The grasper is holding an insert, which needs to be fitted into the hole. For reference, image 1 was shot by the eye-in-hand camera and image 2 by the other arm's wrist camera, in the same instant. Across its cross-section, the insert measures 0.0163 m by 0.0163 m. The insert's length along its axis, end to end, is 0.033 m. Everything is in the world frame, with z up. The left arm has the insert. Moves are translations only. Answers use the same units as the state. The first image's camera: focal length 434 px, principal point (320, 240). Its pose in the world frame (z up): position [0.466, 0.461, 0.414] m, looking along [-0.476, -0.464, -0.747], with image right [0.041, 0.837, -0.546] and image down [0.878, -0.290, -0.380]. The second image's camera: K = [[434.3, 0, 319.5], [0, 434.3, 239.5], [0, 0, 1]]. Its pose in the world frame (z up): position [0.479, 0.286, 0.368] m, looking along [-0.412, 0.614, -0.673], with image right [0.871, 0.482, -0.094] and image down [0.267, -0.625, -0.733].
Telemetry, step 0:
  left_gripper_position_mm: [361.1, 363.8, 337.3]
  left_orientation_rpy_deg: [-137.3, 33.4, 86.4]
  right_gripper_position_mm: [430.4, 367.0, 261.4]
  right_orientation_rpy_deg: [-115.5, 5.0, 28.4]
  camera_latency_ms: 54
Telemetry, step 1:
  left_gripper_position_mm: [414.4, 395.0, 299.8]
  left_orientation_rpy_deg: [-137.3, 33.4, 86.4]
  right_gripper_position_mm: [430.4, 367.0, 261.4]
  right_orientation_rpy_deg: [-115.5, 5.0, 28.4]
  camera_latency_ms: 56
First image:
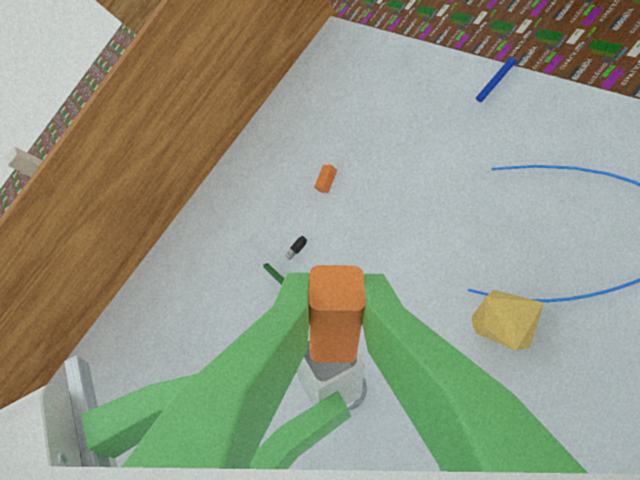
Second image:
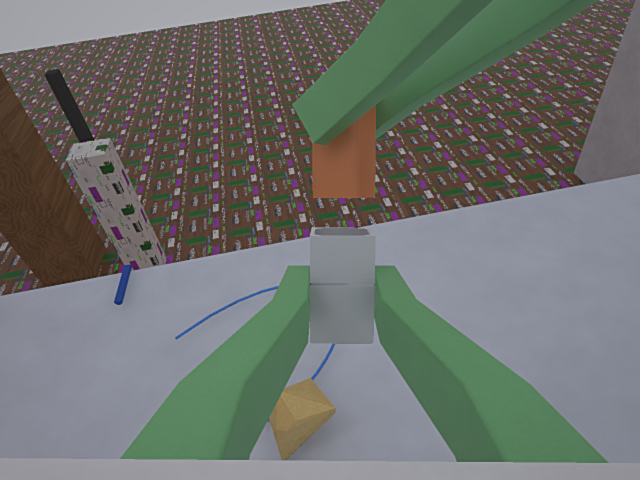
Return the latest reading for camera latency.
56 ms

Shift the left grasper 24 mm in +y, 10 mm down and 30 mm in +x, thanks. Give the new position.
[444.4, 419.0, 289.8]
